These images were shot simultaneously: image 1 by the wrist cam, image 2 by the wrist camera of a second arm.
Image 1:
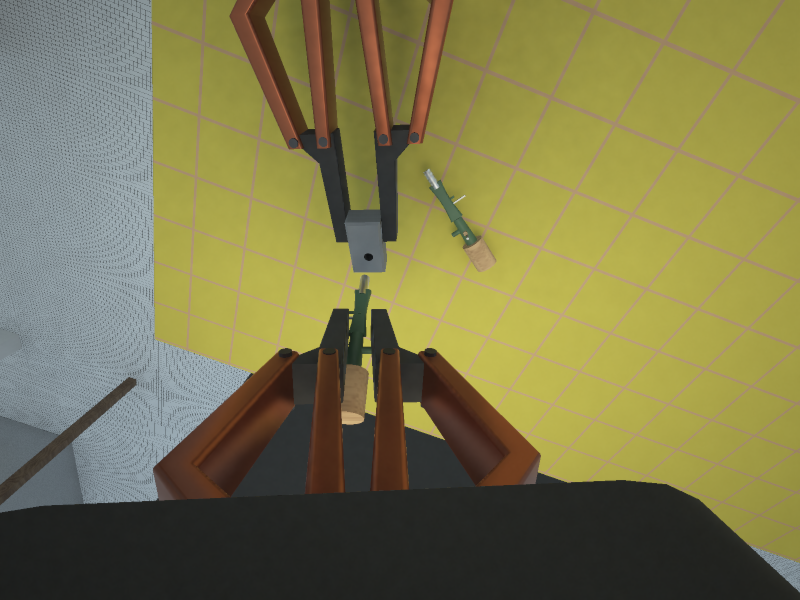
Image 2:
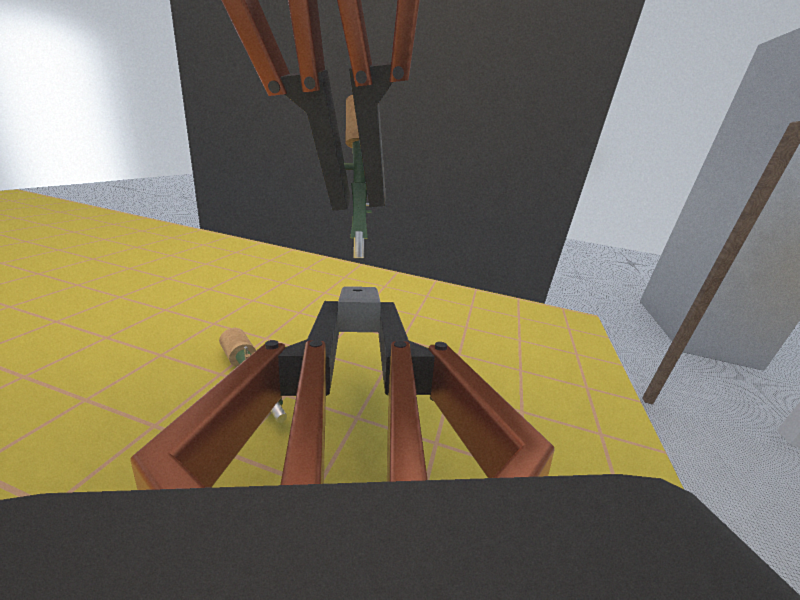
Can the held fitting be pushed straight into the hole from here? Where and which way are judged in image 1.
Not yet. Tilt the held fitting's tail end 3° left and 9° closer to the camera, pivoting on its tip. Shift the held fitting 2.1 mm closer to the camera. Then guide it straight in.

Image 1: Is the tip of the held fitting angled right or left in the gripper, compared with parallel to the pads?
Right
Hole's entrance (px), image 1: (368, 257)
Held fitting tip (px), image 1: (365, 277)
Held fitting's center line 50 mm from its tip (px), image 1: (354, 356)
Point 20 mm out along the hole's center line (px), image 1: (364, 278)
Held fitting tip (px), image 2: (358, 257)
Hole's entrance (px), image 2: (357, 290)
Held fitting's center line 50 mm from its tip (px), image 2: (360, 160)
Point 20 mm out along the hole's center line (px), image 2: (358, 252)
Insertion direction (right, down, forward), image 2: [-0.04, 0.98, 0.21]
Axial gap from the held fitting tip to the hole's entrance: 16.9 mm
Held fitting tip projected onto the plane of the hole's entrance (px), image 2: (358, 289)
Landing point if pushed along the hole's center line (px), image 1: (368, 260)

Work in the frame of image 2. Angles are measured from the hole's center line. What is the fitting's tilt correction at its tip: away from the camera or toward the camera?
The tip needs 10° away from the camera.

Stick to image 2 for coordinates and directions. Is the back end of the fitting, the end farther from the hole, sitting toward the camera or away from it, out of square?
Away from it
